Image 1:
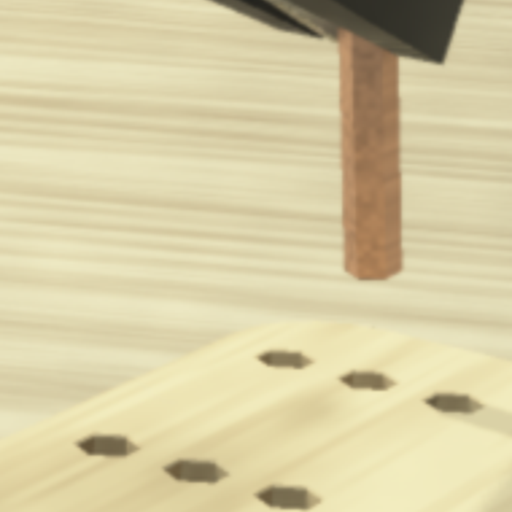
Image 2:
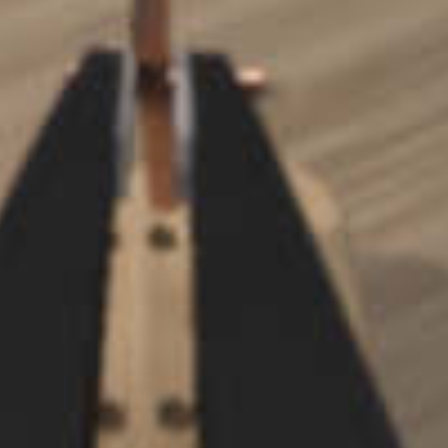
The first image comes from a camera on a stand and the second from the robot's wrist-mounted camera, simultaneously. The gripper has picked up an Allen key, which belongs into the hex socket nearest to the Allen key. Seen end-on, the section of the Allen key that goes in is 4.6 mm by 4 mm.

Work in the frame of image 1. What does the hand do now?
Swing the Allen key's rear end 5° to the right, pivoting on its bottom. Twist it 4° anticlockwise, as seen from its rear end. Shift the Allen key 0.6 mm away from the viewer. Then push it straight in.
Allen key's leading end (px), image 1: (373, 273)
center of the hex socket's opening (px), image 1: (368, 380)
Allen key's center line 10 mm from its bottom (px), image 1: (370, 151)
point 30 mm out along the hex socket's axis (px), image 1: (397, 13)
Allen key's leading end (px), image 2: (166, 200)
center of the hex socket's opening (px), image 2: (163, 237)
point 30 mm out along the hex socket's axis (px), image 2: (169, 84)
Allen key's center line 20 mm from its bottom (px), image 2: (156, 101)
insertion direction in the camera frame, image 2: [0.00, 0.67, 0.74]
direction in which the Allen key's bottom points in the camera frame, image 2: [0.08, 0.63, 0.77]
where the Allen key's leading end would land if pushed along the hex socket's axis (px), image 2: (164, 242)
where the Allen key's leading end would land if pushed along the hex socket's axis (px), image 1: (364, 382)
